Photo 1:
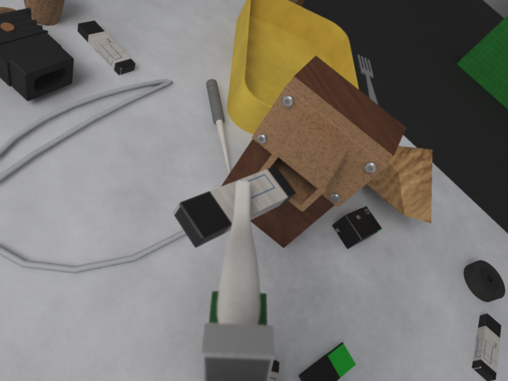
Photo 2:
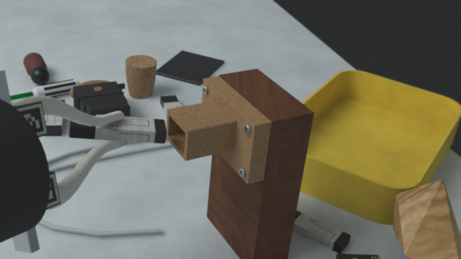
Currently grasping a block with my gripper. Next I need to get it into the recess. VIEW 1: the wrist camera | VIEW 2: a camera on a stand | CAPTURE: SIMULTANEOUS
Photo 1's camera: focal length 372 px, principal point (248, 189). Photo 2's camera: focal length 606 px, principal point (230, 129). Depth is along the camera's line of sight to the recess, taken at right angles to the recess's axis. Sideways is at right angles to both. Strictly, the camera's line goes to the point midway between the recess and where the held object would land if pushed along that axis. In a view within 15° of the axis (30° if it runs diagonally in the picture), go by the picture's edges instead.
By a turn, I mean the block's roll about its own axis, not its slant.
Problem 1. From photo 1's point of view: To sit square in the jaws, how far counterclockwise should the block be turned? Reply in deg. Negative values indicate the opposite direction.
23
